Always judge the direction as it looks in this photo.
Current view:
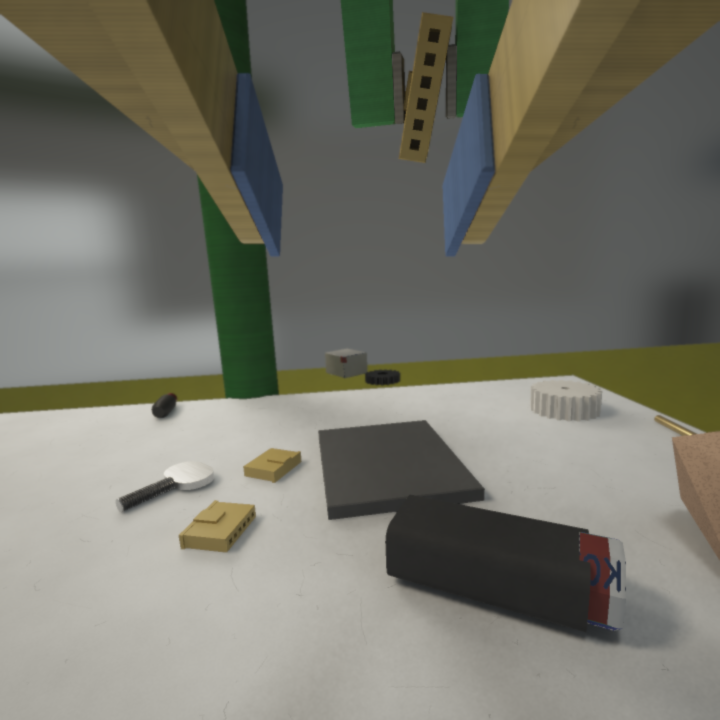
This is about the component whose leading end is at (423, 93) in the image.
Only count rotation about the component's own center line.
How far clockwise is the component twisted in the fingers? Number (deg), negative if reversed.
+13
